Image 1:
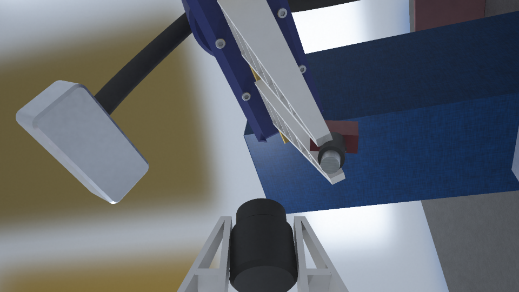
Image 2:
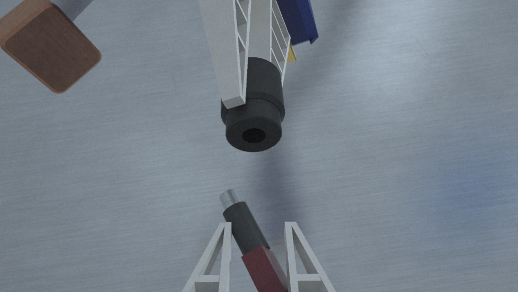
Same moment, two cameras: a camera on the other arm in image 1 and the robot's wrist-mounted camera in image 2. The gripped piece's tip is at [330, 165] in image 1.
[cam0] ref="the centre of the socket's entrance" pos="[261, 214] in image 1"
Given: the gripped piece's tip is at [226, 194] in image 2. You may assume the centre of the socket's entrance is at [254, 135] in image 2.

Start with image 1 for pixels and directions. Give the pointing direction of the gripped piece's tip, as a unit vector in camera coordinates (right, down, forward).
[-0.22, 0.30, -0.93]
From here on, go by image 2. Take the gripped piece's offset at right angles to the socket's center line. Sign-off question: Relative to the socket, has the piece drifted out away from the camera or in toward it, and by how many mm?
Out away from the camera, 26.1 mm
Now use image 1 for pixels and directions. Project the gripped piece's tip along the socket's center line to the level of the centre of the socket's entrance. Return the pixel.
[331, 172]
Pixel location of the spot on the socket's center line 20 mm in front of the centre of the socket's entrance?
[259, 171]
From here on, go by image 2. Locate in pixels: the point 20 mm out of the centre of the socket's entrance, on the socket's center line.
[256, 198]
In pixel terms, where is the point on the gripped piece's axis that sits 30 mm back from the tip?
[270, 278]
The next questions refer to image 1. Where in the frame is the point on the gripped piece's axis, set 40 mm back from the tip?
[335, 130]
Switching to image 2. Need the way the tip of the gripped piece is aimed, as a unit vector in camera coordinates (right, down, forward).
[-0.47, -0.76, 0.45]
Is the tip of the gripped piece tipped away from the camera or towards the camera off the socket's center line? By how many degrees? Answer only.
Towards, 6.4°
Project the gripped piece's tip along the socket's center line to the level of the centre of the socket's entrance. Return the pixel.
[226, 186]
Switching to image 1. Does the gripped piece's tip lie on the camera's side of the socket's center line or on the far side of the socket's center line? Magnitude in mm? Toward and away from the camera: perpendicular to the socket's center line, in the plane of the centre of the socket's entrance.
Camera's side, 14.5 mm
